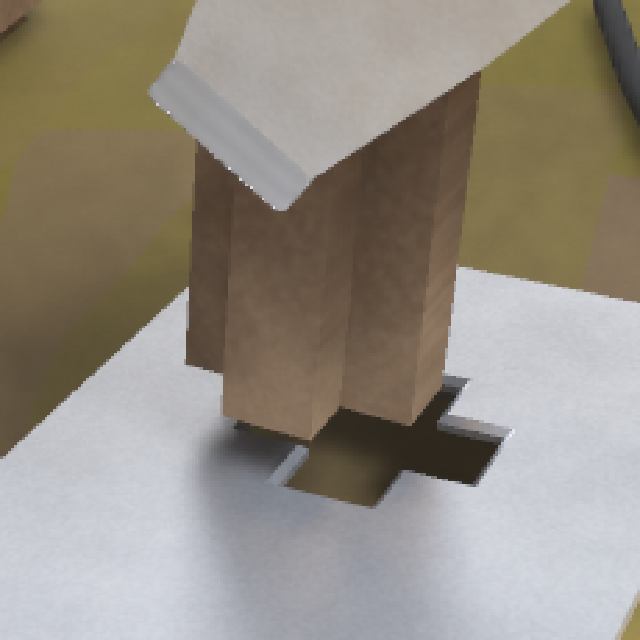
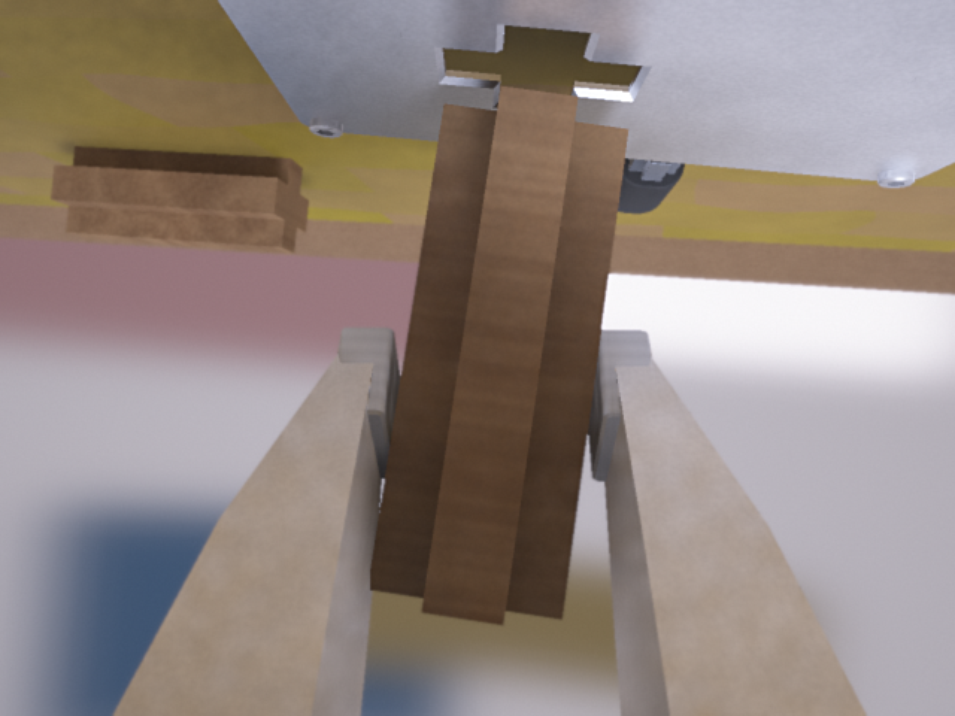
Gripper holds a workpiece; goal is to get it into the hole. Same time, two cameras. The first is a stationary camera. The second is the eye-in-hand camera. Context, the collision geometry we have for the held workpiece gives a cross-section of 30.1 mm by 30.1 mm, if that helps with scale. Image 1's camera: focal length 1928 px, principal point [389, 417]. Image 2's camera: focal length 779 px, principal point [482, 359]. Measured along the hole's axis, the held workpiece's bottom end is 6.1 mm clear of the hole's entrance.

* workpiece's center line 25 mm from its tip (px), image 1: [330, 190]
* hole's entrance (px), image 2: [539, 75]
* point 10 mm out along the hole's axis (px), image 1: [374, 360]
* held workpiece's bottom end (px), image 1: [314, 374]
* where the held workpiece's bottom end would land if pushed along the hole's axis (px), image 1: [314, 416]
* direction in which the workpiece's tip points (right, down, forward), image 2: [0.15, -0.99, 0.09]
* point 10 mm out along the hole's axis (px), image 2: [534, 137]
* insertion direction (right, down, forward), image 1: [-0.02, 0.85, 0.53]
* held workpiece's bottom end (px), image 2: [534, 130]
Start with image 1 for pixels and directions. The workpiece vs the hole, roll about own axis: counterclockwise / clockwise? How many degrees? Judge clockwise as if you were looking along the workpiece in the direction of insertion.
counterclockwise, 1°
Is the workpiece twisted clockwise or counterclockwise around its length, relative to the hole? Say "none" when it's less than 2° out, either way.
none
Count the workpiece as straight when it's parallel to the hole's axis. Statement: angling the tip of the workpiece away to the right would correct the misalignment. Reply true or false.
true
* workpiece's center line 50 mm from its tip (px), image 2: [491, 424]
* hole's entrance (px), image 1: [373, 428]
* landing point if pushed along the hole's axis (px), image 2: [537, 94]
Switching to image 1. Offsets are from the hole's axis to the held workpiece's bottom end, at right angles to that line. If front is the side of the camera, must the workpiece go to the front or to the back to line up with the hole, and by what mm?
To the front, 3.0 mm.
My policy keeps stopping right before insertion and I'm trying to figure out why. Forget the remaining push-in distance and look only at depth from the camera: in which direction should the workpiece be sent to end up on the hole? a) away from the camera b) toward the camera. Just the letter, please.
b
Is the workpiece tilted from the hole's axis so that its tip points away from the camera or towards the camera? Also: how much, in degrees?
towards, 2°
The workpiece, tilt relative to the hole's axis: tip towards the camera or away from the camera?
towards
